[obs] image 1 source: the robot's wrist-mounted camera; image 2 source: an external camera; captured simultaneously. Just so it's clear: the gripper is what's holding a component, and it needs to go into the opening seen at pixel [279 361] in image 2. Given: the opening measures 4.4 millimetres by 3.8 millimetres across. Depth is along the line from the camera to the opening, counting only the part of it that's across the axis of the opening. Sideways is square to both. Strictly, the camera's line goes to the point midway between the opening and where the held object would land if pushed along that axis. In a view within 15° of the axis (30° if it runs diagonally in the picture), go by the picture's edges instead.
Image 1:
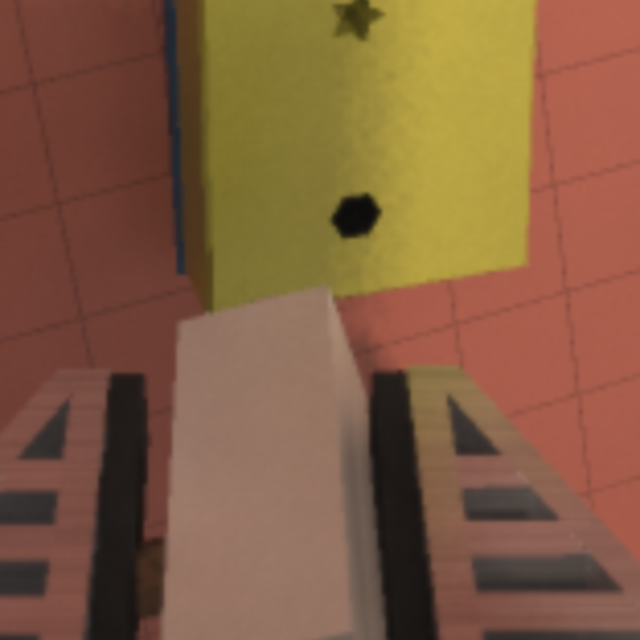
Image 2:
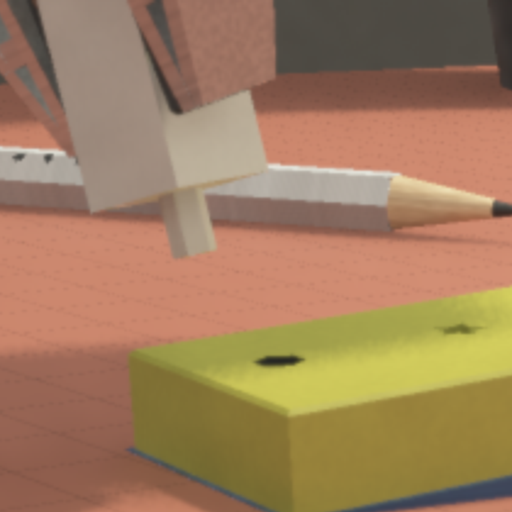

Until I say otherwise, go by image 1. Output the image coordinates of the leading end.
(272, 313)
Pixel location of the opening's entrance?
(356, 216)
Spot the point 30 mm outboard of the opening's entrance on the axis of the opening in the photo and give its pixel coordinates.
(506, 451)
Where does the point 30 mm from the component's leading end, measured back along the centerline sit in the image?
(279, 632)
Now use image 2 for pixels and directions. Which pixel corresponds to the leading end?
(195, 254)
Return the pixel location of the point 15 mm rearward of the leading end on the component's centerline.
(150, 73)
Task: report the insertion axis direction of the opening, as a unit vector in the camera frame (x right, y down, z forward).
[0.03, 0.94, 0.33]
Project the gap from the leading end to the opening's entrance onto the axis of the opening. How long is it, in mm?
7.6 mm
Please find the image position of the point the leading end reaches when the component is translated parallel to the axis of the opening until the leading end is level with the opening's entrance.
(201, 346)
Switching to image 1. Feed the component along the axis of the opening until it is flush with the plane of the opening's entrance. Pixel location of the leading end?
(245, 259)
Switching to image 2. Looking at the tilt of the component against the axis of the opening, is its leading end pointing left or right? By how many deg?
right, 10 degrees
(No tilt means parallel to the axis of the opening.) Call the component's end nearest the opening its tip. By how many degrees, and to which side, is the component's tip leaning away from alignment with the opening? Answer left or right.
10 degrees, right
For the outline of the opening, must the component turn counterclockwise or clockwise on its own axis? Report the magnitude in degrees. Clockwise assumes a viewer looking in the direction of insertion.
clockwise, 16 degrees
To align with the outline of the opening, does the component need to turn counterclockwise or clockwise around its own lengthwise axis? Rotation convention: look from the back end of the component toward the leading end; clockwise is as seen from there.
clockwise
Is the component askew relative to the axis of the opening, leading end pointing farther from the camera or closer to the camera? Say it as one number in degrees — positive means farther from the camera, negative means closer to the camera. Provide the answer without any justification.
-12
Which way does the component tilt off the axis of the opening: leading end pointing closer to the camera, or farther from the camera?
closer
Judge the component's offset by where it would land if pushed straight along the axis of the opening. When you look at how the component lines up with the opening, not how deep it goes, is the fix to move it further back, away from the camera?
No
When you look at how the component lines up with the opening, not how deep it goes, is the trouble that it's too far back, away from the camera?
Yes
